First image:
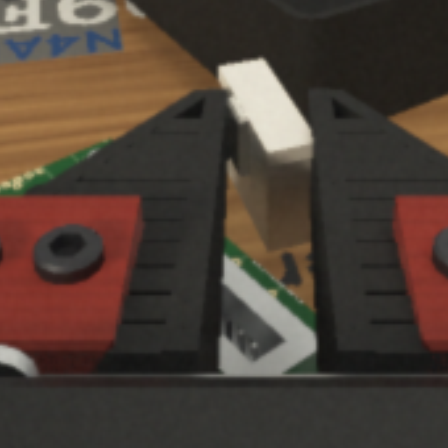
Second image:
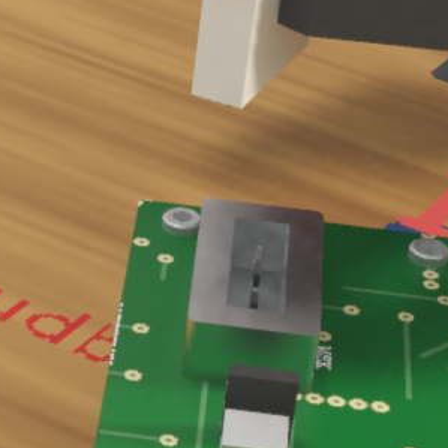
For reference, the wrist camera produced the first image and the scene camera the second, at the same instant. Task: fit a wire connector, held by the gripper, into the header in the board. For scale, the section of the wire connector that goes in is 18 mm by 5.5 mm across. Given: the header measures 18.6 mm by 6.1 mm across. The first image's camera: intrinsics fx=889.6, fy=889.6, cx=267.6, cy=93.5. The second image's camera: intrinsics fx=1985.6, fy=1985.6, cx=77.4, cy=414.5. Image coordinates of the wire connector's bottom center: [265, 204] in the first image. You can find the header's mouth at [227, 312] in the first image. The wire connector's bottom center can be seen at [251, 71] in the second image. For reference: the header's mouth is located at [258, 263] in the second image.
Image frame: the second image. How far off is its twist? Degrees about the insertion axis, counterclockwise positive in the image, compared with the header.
-20.9
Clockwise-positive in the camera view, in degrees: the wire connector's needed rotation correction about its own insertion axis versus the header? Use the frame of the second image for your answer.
-20.9°
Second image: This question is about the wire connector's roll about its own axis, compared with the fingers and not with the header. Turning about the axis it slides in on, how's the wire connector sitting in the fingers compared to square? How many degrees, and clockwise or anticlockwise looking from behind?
18.6 degrees anticlockwise
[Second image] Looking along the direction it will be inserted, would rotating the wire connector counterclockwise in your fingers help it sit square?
No
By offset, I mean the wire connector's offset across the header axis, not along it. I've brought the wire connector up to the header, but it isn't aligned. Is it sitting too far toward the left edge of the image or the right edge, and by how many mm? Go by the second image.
The left edge, 4 mm
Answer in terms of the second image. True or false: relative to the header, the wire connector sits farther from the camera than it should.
True
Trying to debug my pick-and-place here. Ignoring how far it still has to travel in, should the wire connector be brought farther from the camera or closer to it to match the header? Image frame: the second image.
Closer
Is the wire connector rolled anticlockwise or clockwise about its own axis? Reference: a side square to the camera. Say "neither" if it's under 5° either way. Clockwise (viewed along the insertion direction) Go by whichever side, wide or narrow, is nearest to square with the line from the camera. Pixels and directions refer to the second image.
Clockwise
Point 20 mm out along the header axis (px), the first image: [224, 202]
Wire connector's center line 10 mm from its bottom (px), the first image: [265, 140]
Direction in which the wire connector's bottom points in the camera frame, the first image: [0.00, 0.85, 0.53]
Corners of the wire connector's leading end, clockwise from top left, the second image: [191, 96], [260, 34], [308, 47], [240, 111]
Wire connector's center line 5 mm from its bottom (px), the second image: [257, 27]
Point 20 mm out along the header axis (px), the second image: [284, 96]
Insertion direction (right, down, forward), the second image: [-0.08, 0.81, 0.58]
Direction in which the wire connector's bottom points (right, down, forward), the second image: [-0.08, 0.81, 0.58]
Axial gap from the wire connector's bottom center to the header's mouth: 20 mm
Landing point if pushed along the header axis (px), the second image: [227, 240]
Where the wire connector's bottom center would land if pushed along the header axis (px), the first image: [265, 317]
